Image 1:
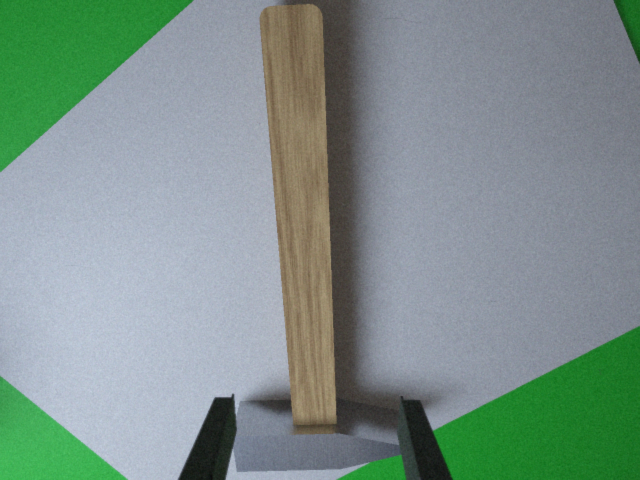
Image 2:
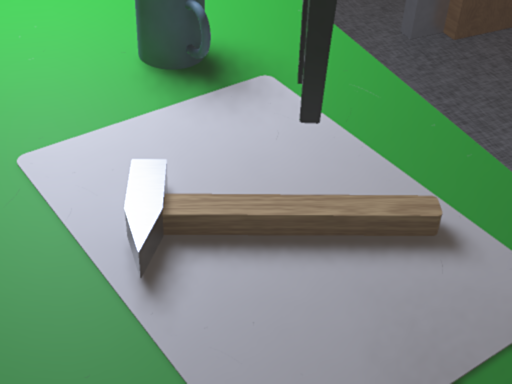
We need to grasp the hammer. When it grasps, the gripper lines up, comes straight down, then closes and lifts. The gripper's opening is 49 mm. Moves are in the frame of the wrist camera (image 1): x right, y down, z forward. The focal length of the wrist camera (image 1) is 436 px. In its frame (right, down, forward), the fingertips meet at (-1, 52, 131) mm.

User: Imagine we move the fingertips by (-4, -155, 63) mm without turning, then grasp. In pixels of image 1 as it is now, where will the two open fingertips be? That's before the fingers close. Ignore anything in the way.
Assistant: (253, 9) and (363, 10)

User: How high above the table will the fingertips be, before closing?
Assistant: 9 mm

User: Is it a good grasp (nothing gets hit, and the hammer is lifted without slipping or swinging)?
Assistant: No.

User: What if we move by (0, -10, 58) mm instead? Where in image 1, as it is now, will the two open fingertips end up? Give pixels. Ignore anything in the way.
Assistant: (261, 337) and (374, 338)

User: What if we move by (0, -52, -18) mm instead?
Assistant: (222, 239) and (411, 241)
